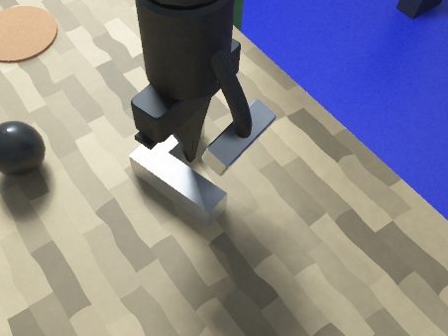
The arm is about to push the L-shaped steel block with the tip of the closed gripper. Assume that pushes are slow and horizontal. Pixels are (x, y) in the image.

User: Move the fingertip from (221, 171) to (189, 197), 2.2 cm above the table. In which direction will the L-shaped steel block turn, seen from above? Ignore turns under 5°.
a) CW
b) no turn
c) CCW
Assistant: a
